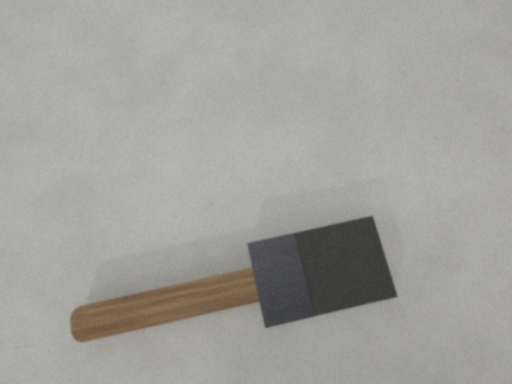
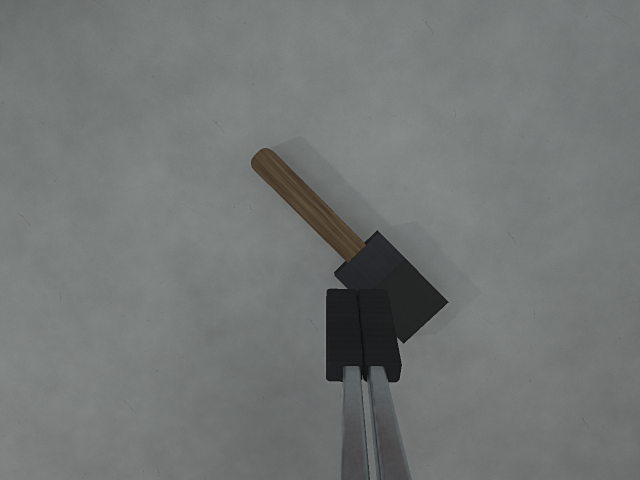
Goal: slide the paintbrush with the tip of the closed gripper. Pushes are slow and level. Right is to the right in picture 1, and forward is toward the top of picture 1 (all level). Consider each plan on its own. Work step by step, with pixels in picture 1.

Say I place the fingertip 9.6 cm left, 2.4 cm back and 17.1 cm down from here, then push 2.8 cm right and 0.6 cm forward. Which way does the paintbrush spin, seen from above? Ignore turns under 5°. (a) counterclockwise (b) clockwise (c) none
Center of mass: (259, 282)
Path: (30, 335) to (84, 323)
The line of the push goes through the center of mass.
That leaves almost no lever to turn it.
Answer: c

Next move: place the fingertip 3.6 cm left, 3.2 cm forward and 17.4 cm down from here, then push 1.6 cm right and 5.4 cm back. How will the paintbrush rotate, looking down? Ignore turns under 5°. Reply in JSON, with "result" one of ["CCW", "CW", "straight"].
Center of mass: (259, 282)
Path: (154, 229) to (177, 330)
Looking along the push, its line passes 4.9 cm right of the center of mass.
Pushing on the right turns it counterclockwise.
Answer: {"result": "CCW"}
